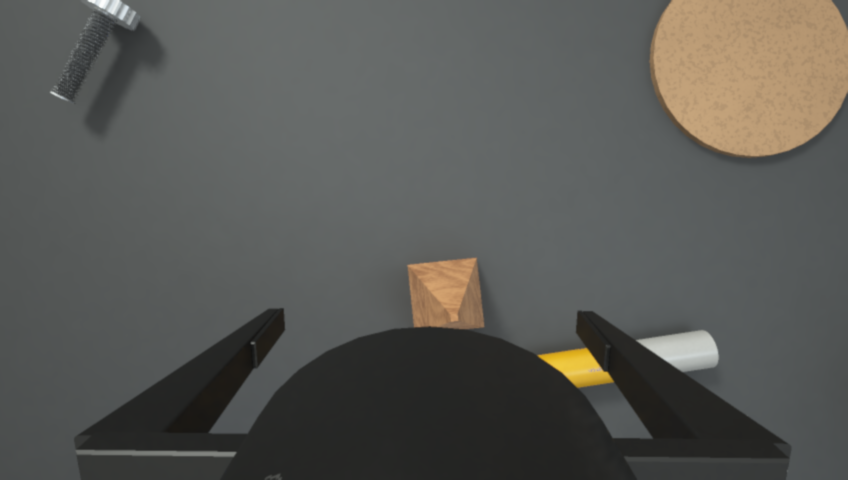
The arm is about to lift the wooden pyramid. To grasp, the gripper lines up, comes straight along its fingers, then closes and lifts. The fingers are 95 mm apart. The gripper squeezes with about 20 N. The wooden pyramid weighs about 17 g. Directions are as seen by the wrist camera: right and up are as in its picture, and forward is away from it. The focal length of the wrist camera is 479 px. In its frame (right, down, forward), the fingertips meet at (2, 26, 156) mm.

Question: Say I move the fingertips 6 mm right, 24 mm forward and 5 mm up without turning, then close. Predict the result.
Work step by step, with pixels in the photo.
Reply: Open fingertips: (319, 295) and (571, 297)
Their height above the table: 42 mm
Way in: clear.
The fingers overlap it by 34 mm from their tips.
Width at the pads: 16 mm
Once gripped, the pads press on it about 10° from head-on.
Weight: about 17 g
Center of mass: (447, 300)
The pads can hold that.
Answer: It's held firmly, and lifts cleanly.
